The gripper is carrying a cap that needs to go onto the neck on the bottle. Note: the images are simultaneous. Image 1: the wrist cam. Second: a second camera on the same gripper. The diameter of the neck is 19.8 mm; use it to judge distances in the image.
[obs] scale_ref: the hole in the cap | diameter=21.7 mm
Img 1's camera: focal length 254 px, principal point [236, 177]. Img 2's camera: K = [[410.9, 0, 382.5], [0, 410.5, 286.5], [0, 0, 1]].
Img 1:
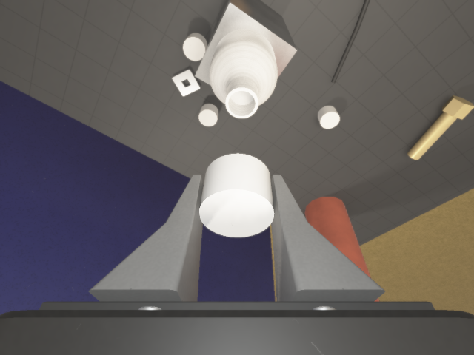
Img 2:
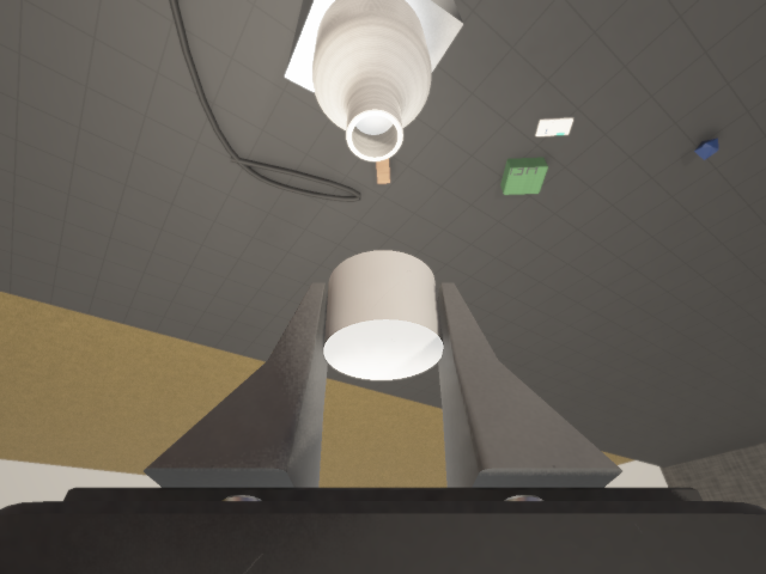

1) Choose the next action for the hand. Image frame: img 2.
It's lined up and straight, so guide it straight on.
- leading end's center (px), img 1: [237, 179]
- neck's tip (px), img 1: [241, 103]
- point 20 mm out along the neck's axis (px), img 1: [240, 121]
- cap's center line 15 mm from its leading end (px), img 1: [236, 207]
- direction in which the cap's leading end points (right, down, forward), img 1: [0.02, -0.68, 0.74]
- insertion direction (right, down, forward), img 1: [0.04, -0.67, 0.74]
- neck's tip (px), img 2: [374, 137]
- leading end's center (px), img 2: [381, 286]
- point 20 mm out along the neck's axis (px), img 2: [376, 172]
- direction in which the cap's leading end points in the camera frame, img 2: [-0.02, -0.78, 0.62]
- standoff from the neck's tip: 66 mm
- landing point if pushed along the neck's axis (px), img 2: [374, 137]
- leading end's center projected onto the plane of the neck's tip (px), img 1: [241, 103]

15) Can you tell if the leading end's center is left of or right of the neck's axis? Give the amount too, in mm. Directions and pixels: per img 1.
0 mm
